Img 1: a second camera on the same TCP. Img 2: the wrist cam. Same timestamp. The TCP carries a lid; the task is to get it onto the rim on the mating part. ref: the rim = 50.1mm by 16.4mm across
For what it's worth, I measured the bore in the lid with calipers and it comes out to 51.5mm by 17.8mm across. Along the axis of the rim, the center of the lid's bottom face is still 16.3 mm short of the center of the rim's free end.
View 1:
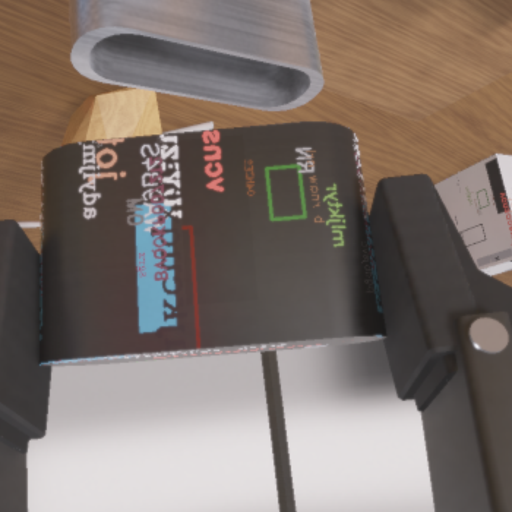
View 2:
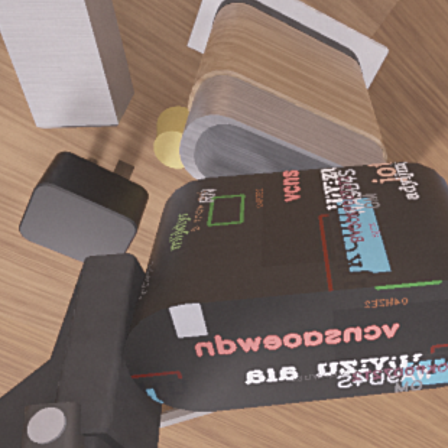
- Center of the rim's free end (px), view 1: [206, 75]
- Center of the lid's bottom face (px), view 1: [199, 157]
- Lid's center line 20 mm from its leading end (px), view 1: [207, 265]
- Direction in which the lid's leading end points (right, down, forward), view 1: [-0.08, -0.96, 0.26]
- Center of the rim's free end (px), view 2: [294, 182]
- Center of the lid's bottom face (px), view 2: [309, 220]
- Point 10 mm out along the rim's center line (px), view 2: [294, 208]
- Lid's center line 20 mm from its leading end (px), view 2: [317, 286]
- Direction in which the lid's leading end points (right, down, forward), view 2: [-0.10, -0.62, 0.78]
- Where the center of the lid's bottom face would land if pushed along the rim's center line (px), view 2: [306, 178]
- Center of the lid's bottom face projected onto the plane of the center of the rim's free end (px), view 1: [192, 79]
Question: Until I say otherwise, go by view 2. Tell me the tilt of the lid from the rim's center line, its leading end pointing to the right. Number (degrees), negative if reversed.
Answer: -1
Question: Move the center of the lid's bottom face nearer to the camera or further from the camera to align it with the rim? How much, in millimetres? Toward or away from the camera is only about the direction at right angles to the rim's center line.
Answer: 1 mm further
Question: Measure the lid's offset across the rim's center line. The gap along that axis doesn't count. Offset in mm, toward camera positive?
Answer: 1 mm
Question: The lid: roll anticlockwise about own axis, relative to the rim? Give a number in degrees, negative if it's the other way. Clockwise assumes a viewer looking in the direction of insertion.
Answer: 29
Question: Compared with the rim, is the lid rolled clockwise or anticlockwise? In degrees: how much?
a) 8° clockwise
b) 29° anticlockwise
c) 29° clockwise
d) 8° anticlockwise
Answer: b
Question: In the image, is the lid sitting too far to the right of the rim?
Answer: Yes
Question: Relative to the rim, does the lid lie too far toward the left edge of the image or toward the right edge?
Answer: It lies too far toward the right edge.
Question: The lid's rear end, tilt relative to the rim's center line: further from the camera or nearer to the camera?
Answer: Nearer
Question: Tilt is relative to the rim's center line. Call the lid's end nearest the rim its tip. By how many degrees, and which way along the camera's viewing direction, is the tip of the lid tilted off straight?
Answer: 2° away from the camera
